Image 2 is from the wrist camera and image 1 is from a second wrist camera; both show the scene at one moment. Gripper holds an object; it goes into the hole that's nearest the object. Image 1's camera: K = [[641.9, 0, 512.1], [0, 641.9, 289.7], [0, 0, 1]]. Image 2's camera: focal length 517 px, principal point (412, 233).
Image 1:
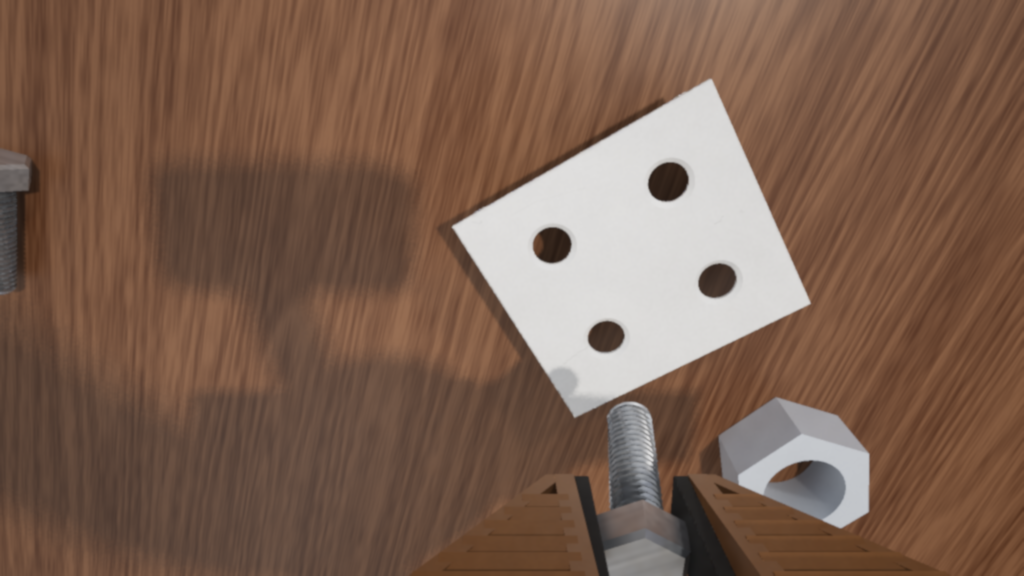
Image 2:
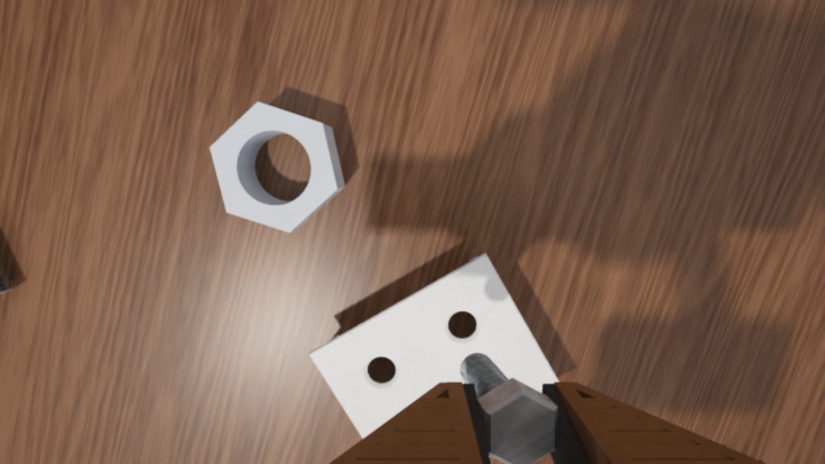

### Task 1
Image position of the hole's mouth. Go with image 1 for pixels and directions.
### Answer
(606, 339)
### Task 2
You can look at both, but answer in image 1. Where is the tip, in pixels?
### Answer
(629, 418)
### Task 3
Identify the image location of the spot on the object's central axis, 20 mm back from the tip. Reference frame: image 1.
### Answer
(635, 501)
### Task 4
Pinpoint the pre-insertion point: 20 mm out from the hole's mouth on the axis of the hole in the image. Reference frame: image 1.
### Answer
(620, 385)
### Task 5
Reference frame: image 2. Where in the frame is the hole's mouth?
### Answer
(462, 325)
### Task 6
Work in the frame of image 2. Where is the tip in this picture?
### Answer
(476, 368)
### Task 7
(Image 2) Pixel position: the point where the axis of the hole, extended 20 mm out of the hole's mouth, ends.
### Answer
(470, 351)
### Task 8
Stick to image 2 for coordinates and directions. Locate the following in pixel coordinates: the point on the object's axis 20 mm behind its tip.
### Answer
(501, 402)
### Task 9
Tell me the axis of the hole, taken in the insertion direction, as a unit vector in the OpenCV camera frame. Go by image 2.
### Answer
[0.00, -0.14, 0.99]
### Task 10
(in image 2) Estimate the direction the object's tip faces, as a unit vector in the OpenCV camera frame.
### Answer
[-0.11, -0.06, 0.99]
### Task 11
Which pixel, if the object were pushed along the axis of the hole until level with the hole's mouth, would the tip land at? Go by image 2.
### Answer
(463, 325)
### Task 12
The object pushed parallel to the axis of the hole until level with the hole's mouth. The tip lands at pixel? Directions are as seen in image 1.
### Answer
(606, 339)
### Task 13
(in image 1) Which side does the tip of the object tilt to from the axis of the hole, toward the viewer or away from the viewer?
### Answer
toward
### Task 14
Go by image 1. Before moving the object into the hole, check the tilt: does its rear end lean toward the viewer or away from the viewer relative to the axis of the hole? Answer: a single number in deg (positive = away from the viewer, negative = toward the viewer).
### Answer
2
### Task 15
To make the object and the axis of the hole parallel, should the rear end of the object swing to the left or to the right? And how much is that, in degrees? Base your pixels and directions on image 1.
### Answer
8 degrees right
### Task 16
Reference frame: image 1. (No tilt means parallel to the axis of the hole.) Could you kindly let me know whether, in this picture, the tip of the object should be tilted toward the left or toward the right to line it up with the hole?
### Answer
The tip should be tilted toward the left.
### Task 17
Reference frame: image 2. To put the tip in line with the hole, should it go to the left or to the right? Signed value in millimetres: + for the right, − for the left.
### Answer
0
